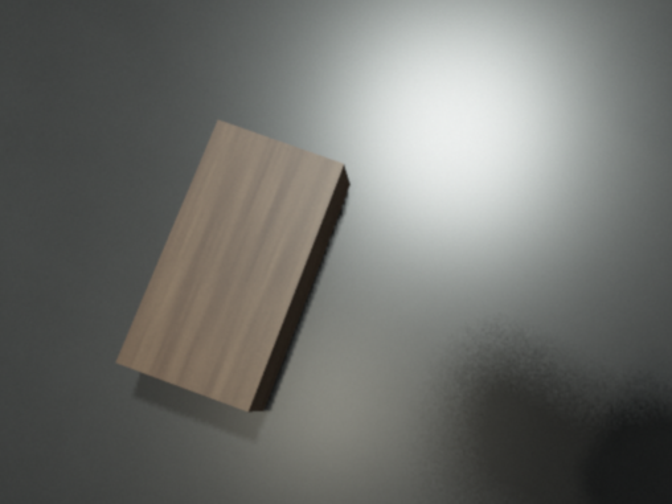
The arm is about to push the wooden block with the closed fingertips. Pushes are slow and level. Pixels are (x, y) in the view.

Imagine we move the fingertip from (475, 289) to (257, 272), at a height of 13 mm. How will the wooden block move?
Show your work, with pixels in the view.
In the view, it goes mostly left.
The center of mass is at (241, 267).
The push's line passes through the center of mass.
Pushing left, through the center of mass, slides it with almost no turn.
Answer: It slides along with almost no turn.
